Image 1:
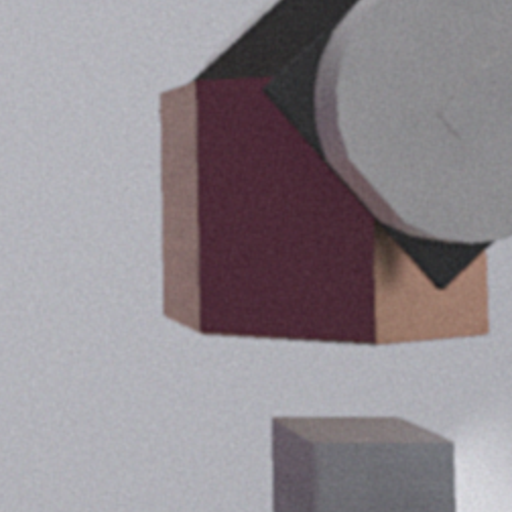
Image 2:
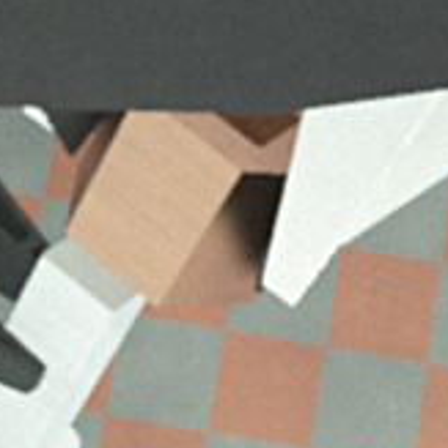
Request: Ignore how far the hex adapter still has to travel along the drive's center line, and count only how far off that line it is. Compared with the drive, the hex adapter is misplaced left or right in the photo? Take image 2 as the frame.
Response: Right
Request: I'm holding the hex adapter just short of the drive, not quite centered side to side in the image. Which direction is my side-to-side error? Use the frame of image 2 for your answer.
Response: Rightward.
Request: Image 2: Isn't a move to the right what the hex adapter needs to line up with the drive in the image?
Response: No
